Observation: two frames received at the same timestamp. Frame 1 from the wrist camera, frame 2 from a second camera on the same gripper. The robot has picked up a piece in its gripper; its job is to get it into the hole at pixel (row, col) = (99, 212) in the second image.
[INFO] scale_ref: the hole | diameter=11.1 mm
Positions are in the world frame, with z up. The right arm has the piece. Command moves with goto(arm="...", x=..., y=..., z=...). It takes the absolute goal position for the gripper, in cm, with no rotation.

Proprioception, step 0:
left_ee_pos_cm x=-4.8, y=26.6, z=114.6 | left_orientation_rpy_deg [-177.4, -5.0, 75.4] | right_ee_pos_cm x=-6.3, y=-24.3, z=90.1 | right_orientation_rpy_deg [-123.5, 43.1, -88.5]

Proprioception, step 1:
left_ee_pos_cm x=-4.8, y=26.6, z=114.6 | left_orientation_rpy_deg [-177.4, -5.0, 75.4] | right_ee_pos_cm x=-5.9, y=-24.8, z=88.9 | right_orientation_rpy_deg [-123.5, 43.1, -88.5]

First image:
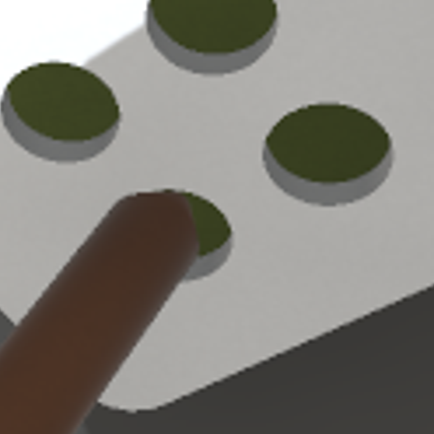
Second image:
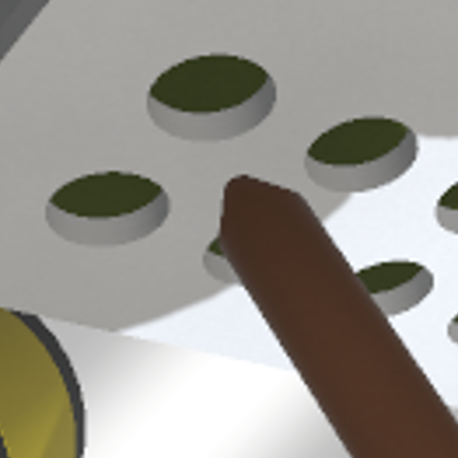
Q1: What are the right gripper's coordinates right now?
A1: x=-5.9, y=-24.8, z=88.9
